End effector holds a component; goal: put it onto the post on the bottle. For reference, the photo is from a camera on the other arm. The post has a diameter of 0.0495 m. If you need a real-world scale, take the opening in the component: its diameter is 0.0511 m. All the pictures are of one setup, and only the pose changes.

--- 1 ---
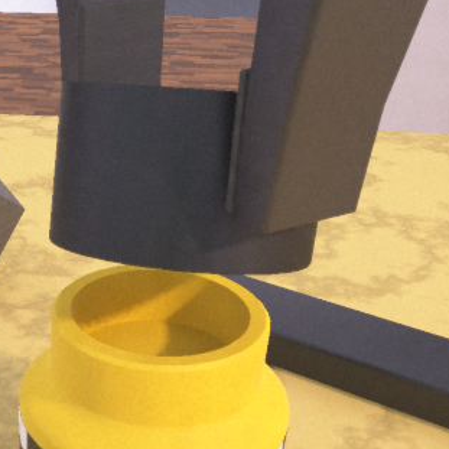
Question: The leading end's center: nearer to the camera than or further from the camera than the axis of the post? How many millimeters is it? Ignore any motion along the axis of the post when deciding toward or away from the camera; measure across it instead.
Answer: nearer, 5.8 mm
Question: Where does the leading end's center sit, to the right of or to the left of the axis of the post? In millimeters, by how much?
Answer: right, 2.6 mm
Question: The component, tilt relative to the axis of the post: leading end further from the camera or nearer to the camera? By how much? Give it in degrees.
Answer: nearer, 16 deg

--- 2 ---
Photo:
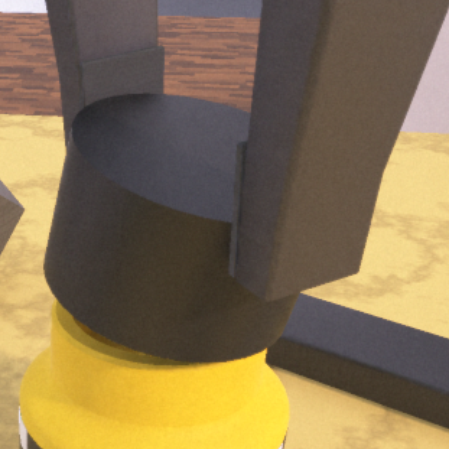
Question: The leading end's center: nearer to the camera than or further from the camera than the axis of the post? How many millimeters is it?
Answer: nearer, 3.3 mm
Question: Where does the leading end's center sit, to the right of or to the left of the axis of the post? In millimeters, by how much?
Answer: right, 0.7 mm
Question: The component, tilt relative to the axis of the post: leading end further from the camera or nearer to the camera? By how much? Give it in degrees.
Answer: further, 5 deg

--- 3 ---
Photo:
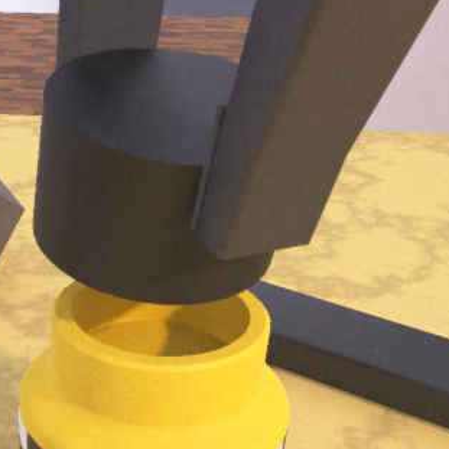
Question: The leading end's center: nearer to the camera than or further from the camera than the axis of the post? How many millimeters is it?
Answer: further, 8.5 mm
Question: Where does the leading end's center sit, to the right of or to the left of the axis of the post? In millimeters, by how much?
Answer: left, 3.2 mm
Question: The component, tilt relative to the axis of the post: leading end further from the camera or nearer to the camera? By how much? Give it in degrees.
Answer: further, 7 deg

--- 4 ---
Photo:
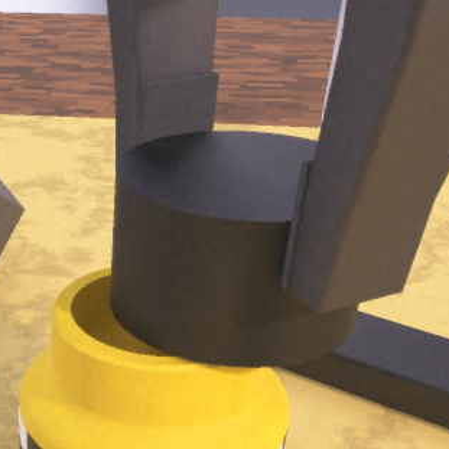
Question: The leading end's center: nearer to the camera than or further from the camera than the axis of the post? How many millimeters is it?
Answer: further, 3.9 mm
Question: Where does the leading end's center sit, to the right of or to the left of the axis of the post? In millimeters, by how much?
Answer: right, 15.5 mm
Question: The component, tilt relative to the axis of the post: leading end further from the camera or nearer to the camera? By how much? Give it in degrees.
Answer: nearer, 1 deg

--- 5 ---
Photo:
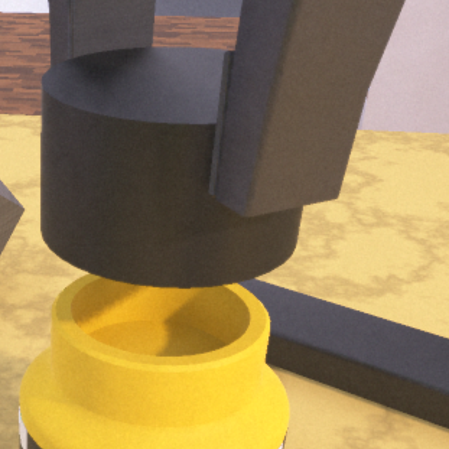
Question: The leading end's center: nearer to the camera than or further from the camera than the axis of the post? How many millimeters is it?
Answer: 0.0 mm
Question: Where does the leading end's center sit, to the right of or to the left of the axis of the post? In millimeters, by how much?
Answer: 0.0 mm
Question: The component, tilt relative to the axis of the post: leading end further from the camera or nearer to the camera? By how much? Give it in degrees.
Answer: 0 deg

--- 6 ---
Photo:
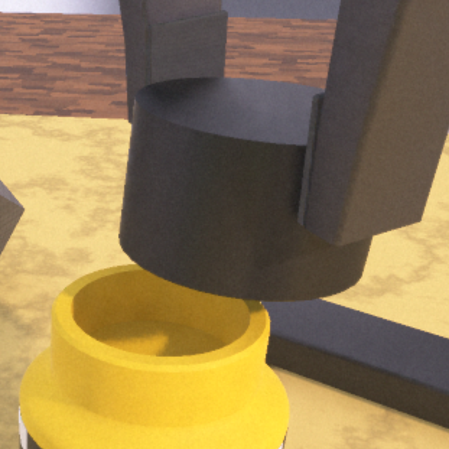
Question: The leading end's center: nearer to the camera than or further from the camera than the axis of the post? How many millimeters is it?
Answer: further, 10.3 mm
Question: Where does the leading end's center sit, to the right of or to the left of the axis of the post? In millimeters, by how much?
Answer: right, 16.0 mm
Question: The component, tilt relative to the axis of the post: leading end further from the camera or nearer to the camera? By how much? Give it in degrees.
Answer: nearer, 3 deg

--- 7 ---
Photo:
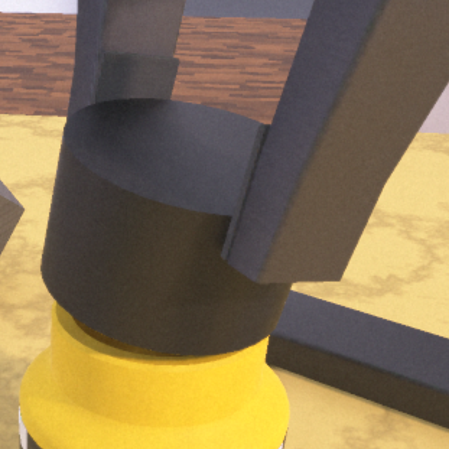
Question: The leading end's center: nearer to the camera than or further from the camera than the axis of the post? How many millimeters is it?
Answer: further, 0.6 mm
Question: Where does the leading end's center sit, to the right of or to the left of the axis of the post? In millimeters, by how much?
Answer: left, 0.4 mm
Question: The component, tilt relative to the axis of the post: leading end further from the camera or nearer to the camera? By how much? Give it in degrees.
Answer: further, 3 deg

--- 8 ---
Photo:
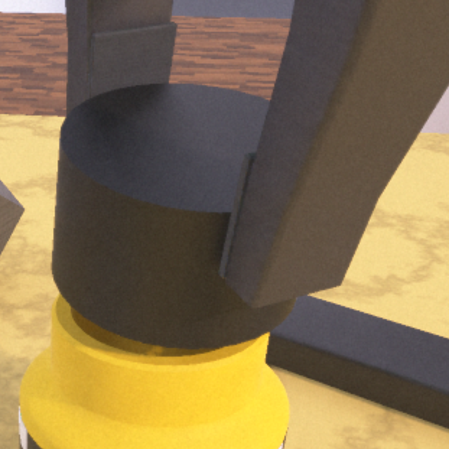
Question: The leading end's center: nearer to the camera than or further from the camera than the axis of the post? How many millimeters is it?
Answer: further, 1.2 mm
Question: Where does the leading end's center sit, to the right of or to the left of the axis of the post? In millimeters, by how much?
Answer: right, 2.2 mm
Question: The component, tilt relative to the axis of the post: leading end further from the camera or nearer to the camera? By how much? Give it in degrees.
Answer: further, 8 deg
